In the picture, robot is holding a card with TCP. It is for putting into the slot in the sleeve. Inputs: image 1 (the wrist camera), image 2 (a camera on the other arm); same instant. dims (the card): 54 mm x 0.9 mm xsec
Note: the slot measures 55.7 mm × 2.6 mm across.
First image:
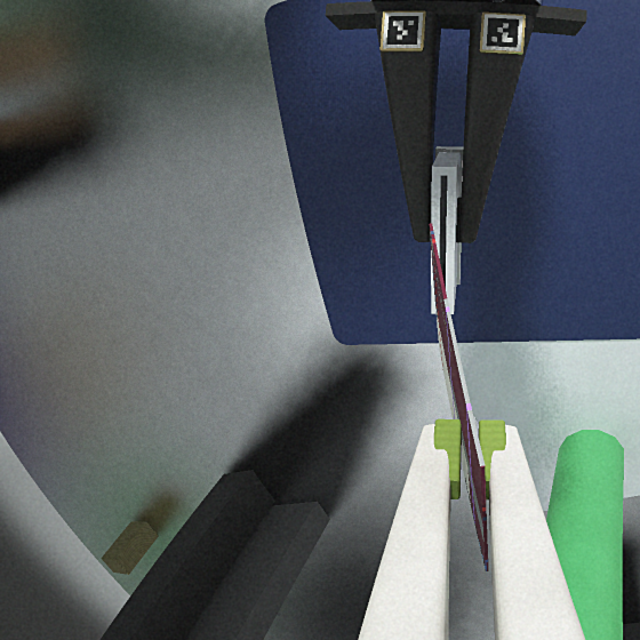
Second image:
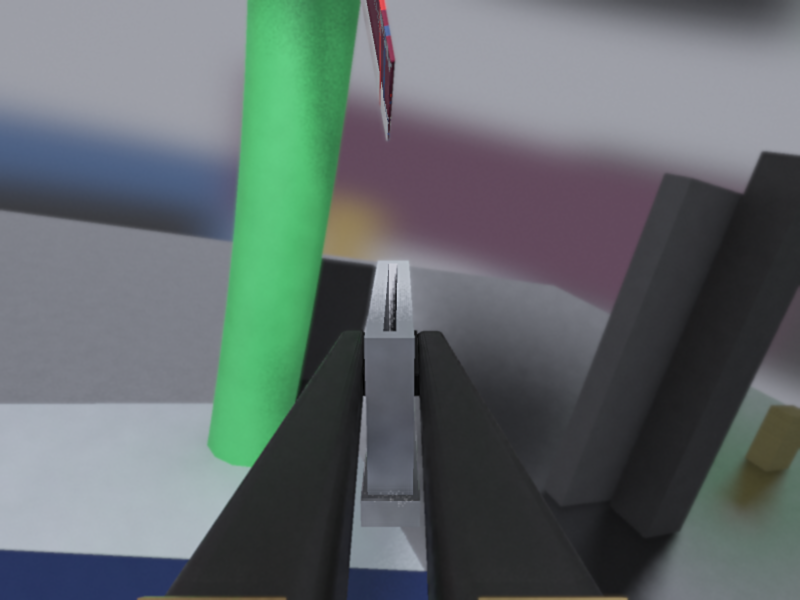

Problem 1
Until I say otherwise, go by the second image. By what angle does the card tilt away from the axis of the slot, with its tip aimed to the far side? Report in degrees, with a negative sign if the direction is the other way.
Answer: -15
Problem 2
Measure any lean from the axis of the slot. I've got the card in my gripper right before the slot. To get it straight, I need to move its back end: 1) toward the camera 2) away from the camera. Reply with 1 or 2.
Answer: 1
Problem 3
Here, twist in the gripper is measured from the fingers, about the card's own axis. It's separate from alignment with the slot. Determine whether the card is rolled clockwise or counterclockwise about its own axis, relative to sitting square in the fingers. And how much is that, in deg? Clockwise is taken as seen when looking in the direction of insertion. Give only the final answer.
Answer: counterclockwise, 2 degrees
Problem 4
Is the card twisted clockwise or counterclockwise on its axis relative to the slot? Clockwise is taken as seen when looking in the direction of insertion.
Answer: counterclockwise
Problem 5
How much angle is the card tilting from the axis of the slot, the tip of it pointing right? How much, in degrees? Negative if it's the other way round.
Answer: 10
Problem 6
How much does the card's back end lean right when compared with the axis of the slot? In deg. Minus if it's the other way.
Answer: -10
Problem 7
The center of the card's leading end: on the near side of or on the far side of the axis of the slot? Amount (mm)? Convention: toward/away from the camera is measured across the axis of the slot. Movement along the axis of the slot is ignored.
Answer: far side, 2.9 mm
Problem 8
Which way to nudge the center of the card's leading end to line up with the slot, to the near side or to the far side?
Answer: near side
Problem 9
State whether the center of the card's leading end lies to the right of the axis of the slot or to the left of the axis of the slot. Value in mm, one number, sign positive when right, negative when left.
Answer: -0.2
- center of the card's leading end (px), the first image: (435, 292)
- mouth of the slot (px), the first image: (442, 243)
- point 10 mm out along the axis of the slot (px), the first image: (441, 252)
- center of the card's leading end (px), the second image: (390, 110)
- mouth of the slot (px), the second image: (391, 290)
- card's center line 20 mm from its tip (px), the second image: (373, 21)
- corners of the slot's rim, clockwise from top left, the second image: (388, 263), (397, 263), (396, 331), (383, 331)
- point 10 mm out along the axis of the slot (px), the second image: (391, 250)
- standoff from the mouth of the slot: 41.8 mm
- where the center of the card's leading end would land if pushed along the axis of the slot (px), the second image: (391, 286)
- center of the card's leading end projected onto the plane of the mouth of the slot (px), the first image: (443, 250)
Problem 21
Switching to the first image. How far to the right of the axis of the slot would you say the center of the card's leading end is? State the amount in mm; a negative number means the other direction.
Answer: 0.7
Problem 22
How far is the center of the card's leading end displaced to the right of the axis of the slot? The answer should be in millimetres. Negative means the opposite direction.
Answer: 0.7
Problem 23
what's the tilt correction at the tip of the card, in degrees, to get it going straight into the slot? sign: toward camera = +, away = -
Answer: -13°
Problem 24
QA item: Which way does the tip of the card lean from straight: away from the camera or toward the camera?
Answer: The tip leans 13° toward the camera.
